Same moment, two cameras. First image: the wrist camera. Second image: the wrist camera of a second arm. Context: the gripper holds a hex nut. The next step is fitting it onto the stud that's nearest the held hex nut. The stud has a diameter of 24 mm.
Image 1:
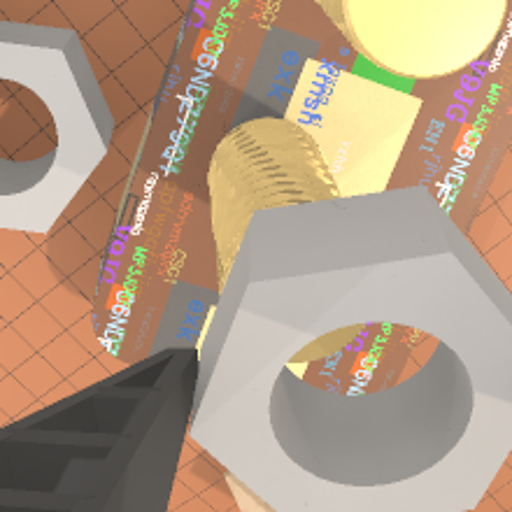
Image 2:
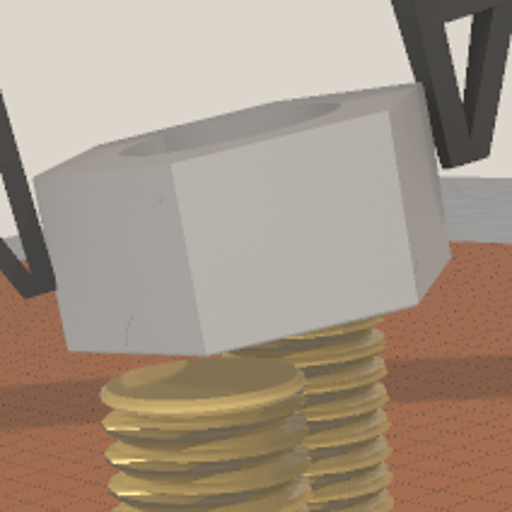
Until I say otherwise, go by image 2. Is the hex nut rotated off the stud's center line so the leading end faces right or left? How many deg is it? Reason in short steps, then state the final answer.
Leading end at (259, 306)
20 mm back along its center line: (228, 133)
If it were straight, that would be at (248, 129)
The difference has a component of 20.1 px left
At about 9.36 px/mm, that's 20.1 / 9.36 = 2.1 mm
Its tail end leans asin(2.1 / 20) = 6° that way, so its leading end points right
Final answer: 6° right
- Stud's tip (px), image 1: (300, 298)
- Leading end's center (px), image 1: (357, 323)
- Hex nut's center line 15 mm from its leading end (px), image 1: (368, 384)
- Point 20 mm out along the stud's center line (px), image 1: (321, 374)
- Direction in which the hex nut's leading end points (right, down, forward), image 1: [-0.10, -0.33, 0.94]
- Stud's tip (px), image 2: (200, 377)
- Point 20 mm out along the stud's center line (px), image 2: (188, 205)
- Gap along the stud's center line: 7.7 mm
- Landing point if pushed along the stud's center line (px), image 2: (263, 372)
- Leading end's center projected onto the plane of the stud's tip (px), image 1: (348, 297)
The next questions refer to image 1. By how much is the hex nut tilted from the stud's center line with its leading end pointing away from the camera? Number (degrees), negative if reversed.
2
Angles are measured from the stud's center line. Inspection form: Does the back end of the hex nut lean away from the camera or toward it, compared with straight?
The back end leans 2° toward the camera.
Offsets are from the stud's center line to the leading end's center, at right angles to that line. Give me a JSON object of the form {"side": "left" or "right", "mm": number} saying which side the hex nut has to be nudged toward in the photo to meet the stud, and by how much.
{"side": "left", "mm": 6.6}
